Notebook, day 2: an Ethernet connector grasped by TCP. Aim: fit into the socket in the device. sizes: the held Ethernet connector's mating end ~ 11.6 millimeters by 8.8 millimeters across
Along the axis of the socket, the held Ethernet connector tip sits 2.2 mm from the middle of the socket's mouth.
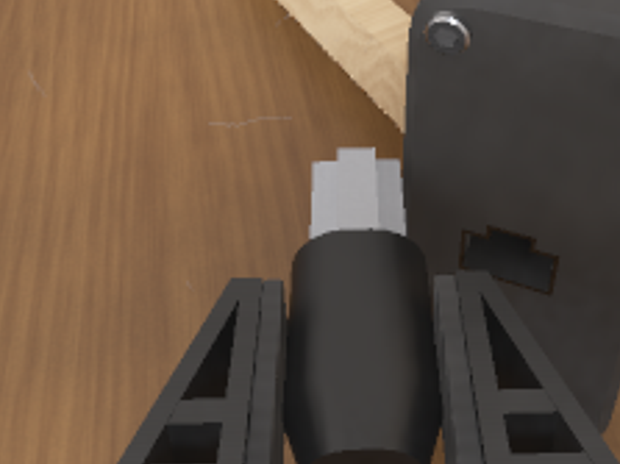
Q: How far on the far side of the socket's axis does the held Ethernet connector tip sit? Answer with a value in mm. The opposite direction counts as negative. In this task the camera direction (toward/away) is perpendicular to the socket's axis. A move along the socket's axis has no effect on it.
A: -7
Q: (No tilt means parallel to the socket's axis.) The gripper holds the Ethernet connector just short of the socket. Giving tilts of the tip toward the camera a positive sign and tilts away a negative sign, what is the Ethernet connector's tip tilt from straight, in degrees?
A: -6°
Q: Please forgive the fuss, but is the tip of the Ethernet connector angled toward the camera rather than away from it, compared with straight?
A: No
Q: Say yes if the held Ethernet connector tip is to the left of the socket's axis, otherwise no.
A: Yes
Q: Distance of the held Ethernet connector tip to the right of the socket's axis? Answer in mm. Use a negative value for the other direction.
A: -23
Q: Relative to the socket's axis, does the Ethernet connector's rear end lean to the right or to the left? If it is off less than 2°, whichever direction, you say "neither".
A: Right
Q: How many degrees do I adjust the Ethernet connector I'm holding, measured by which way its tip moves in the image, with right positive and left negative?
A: 20°
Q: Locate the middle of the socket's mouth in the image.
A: [507, 262]
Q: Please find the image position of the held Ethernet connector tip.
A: [356, 177]
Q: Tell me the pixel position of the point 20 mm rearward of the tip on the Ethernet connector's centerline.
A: [360, 305]
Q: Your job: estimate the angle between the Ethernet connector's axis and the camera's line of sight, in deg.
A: 45
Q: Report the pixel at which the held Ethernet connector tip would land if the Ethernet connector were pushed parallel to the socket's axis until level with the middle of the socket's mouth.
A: [362, 165]
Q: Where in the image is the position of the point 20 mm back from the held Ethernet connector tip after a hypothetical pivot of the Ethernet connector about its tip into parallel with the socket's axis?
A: [298, 301]
